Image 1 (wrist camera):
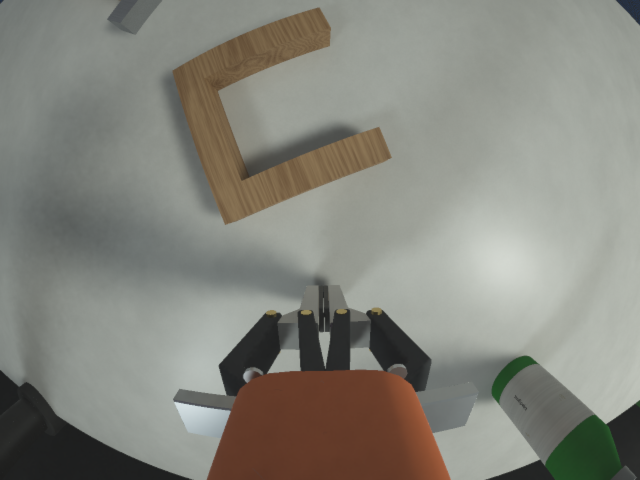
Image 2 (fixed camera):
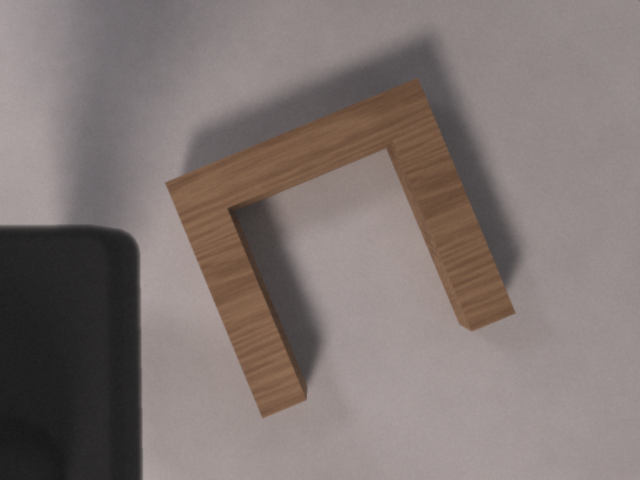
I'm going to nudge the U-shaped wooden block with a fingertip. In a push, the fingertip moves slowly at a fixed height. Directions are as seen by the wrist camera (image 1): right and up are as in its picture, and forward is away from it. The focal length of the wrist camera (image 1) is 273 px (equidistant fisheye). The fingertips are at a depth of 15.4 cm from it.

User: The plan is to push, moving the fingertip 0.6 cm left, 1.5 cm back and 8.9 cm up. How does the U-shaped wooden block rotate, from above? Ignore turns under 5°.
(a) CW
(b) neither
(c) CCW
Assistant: c

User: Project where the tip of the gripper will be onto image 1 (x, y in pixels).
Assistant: (313, 134)
